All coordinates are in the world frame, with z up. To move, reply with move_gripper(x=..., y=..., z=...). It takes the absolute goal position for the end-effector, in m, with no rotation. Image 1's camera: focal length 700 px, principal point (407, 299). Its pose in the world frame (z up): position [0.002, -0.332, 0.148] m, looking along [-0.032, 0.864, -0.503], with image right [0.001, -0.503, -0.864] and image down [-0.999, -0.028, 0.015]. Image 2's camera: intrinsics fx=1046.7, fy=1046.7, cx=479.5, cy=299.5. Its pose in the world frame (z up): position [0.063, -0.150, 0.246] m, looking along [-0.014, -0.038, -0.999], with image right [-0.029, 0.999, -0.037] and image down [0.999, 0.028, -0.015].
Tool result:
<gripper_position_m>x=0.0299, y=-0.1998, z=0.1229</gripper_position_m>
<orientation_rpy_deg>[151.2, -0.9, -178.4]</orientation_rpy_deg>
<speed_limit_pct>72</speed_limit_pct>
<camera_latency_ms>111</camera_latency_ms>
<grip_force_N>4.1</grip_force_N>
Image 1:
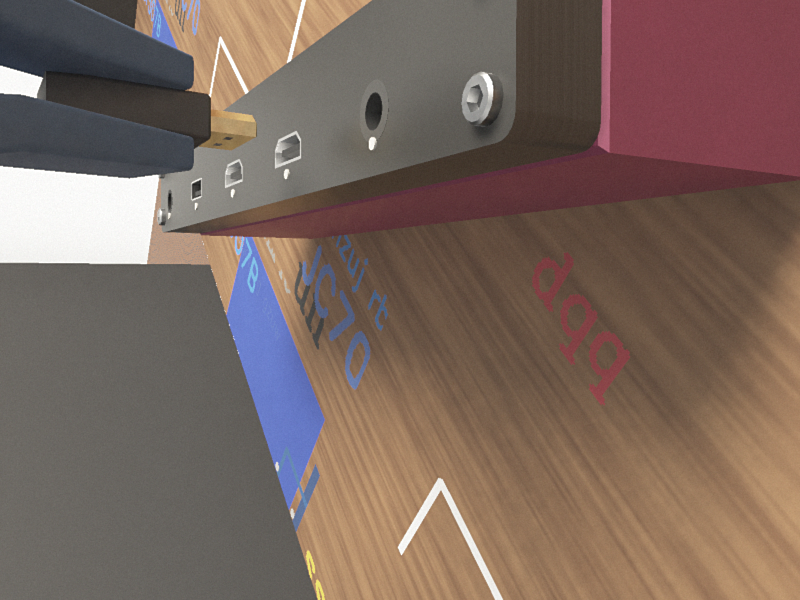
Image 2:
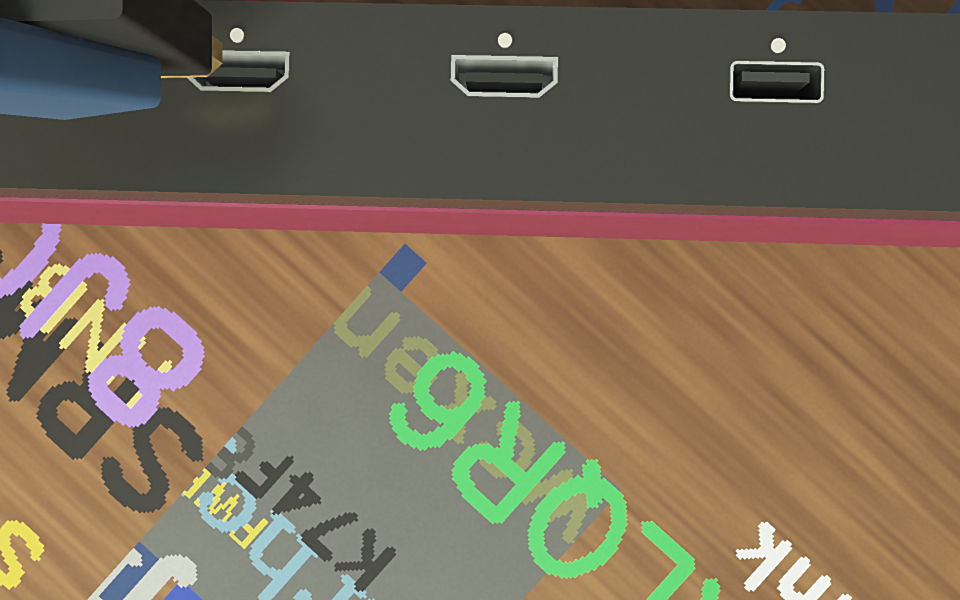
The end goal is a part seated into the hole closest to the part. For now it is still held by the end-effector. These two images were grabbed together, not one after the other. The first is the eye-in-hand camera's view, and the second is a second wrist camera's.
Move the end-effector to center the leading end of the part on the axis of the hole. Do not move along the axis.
move_gripper(x=0.0285, y=-0.1941, z=0.1229)
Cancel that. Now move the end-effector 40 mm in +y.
move_gripper(x=0.0299, y=-0.1598, z=0.1229)
